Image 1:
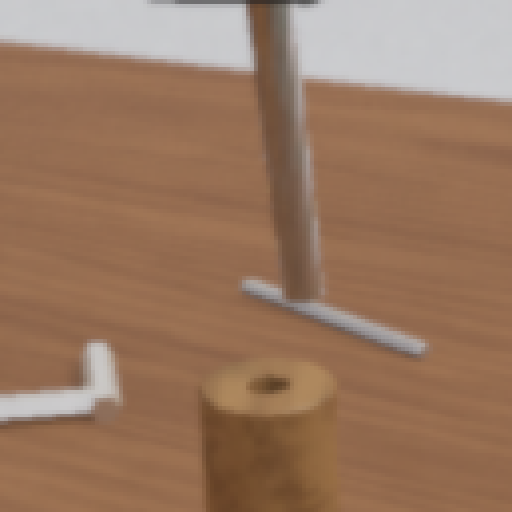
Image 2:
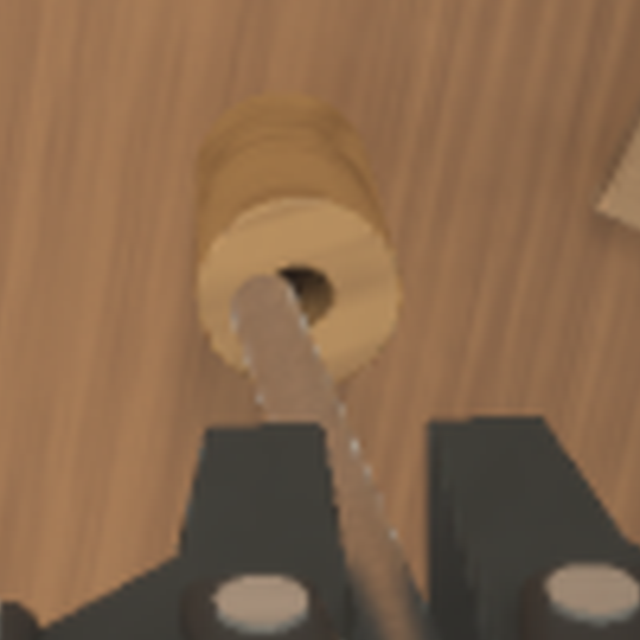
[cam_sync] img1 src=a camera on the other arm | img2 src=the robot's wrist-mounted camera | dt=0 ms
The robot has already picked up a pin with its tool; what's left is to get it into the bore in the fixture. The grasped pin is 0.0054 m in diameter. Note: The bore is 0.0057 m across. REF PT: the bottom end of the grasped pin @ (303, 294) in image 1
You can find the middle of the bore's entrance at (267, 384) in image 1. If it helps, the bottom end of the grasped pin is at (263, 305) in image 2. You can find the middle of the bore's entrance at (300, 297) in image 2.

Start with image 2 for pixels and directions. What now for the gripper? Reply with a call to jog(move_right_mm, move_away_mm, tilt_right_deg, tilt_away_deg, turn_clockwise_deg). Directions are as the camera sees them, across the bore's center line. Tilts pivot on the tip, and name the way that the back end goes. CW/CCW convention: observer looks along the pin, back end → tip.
jog(3.1, 4.2, -6, -3, 0)
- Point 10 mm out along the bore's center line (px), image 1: (265, 311)
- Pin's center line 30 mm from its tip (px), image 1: (276, 69)
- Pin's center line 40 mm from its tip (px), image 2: (361, 564)
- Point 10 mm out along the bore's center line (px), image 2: (306, 342)
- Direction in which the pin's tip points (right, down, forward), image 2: [-0.12, -0.30, 0.95]
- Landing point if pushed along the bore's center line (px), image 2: (258, 256)
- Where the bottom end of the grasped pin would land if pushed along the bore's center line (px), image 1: (305, 377)

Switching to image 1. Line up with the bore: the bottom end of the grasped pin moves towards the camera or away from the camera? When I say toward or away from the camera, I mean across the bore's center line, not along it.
Towards
